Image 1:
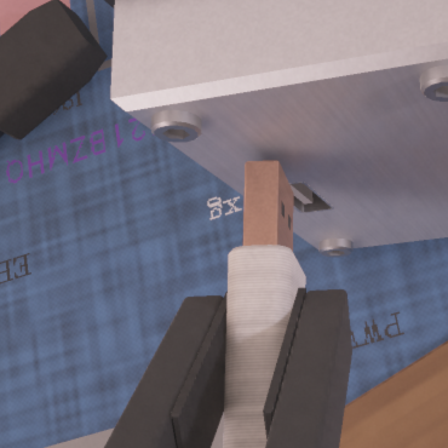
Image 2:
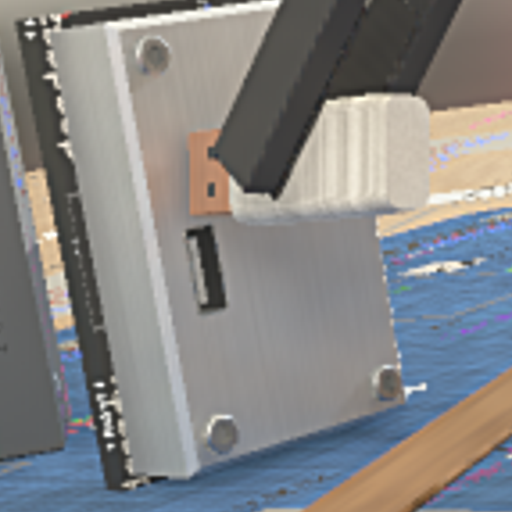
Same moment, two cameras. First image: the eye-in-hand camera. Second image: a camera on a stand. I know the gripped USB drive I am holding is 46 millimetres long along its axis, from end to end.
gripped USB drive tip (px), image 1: (270, 177)
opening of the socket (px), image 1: (302, 198)
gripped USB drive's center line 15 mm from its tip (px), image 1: (268, 283)
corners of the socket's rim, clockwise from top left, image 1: (269, 186), (302, 182), (332, 208), (302, 212)
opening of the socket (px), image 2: (206, 269)
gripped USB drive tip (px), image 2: (200, 175)
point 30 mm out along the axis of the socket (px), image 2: (339, 266)
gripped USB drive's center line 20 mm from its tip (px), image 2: (286, 165)
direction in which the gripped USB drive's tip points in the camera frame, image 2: [-0.72, -0.03, 0.69]
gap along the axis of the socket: 1.6 mm
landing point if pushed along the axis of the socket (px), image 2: (194, 175)
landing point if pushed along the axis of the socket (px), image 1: (270, 166)

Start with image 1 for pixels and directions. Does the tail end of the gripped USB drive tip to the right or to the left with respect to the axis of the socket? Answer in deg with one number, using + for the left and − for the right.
1

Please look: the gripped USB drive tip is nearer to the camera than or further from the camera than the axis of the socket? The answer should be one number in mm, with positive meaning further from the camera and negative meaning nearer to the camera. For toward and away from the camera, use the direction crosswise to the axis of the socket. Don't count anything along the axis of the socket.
-13.0

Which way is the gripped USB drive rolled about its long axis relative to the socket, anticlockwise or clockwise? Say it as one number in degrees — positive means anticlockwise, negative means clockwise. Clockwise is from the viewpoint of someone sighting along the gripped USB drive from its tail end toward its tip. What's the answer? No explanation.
-13

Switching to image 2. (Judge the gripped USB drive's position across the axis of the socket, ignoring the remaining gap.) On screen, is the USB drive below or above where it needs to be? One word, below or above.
above

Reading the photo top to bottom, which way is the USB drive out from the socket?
Toward the top

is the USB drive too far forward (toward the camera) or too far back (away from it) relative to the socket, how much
too far forward, 1.1 mm
